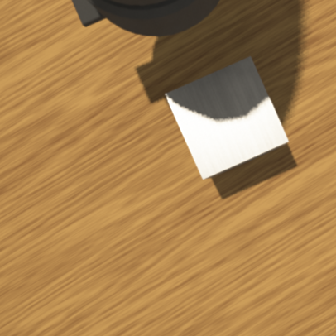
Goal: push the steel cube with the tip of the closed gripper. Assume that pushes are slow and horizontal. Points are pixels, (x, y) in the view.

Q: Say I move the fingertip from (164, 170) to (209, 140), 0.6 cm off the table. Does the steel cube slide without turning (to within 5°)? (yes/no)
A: yes
